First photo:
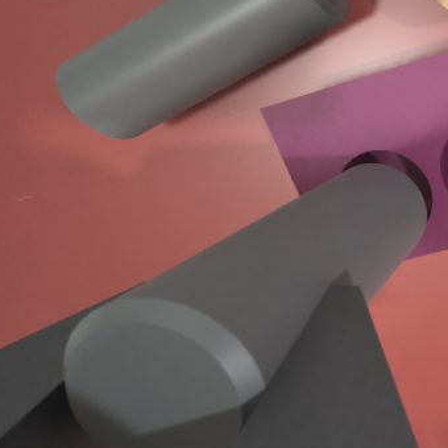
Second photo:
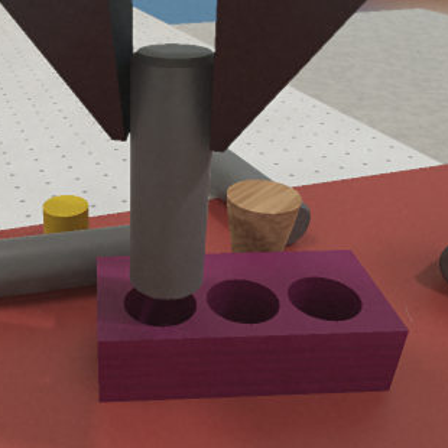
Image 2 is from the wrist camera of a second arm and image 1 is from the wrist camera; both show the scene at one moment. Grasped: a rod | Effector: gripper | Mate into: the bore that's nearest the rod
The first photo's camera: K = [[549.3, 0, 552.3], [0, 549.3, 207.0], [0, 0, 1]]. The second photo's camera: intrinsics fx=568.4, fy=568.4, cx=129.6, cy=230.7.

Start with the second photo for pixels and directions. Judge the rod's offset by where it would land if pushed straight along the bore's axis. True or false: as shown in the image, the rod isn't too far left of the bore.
True
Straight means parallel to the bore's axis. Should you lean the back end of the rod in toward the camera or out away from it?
toward
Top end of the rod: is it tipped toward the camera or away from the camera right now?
away
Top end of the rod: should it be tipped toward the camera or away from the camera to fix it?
toward
